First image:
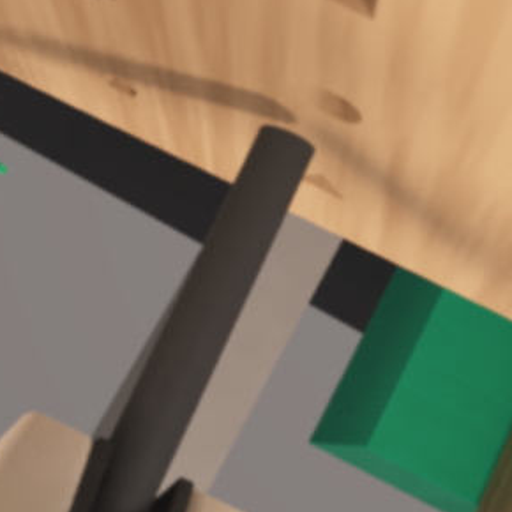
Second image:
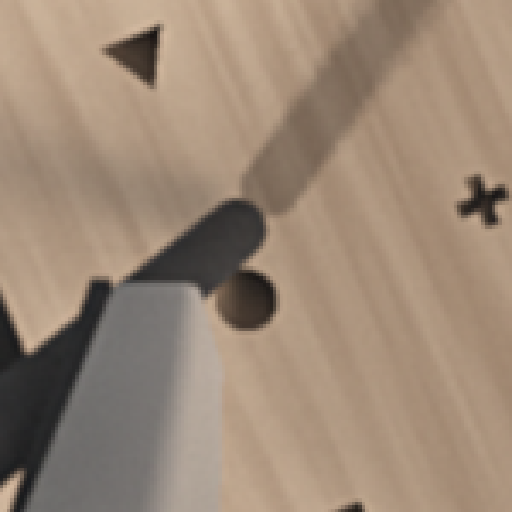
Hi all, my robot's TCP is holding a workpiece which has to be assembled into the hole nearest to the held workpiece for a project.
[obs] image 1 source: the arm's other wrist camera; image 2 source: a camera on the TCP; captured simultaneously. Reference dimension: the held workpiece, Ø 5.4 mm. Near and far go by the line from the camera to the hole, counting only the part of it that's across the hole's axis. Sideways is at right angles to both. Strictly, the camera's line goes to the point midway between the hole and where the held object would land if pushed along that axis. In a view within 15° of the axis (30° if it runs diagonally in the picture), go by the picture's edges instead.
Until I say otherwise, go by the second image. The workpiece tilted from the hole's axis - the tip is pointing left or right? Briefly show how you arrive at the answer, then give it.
Tip at [237, 228]
30 mm back along its center line: [84, 358]
If it were straight, that would be at [116, 352]
The difference has a component of 32.3 px left
At about 14.5 px/mm, that's 32.3 / 14.5 = 2.2 mm
Its rear end leans asin(2.2 / 30) = 4° that way, so its tip points right
=> right

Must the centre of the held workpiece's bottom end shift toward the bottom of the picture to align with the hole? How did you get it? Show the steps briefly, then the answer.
Tip at [237, 228], hole at [246, 300]
Gap along the axis ≈ 2.5 mm
Pushed straight in, it lands at [245, 220]
Its miss has a component of 79.4 px toward the top of the picture
Scale that way ≈ 11.1 px/mm
Offset = 79.4 / 11.1 = 7.2 mm
=> yes
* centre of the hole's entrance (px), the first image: [332, 104]
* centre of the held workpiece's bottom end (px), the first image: [287, 139]
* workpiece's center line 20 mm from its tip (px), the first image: [190, 346]
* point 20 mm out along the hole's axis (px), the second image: [176, 385]
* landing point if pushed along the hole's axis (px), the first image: [301, 116]
